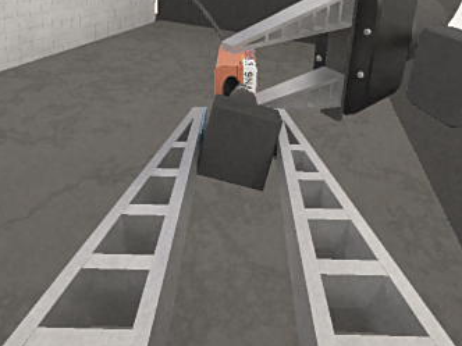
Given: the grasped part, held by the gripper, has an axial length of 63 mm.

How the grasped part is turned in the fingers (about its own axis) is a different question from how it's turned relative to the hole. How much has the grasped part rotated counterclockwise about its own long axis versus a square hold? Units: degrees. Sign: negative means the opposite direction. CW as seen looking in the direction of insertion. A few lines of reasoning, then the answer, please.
Across its tip, its midline runs from (231, 96) to (245, 100)
Square in the fingers, that would run from (231, 98) to (245, 99)
So it's rolled about 14° clockwise
Answer: -14

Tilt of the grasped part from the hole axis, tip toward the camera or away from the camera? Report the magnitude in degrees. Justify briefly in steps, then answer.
Tip at (238, 98)
50 mm back along its center line: (238, 134)
If it were straight, that would be at (236, 165)
The difference has a component of 28.6 px toward the camera
At about 2.33 px/mm, that's 28.6 / 2.33 = 12.3 mm
Its rear end leans asin(12.3 / 50) = 14° that way, so its tip points away from the camera
Answer: Away, 14 degrees

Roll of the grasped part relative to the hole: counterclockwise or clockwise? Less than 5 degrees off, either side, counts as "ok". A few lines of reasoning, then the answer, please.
Across its tip, its midline runs from (231, 96) to (245, 100)
Matched to the hole, that would run from (231, 98) to (245, 99)
So it's rolled about 14° clockwise
Answer: Clockwise

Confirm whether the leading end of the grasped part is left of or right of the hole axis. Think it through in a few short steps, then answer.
Tip at (238, 98), hole at (231, 91)
Gap along the axis ≈ 8.1 mm
Pushed straight in, it lands at (238, 91)
Its miss has a component of 7.3 px right
Scale that way ≈ 1.88 px/mm
Offset = 7.3 / 1.88 = 3.9 mm
Answer: Right

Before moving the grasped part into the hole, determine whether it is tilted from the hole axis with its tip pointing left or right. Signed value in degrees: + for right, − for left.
0
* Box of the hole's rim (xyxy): [223, 77, 239, 105]
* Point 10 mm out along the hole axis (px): (230, 101)
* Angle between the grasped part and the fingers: 14 degrees
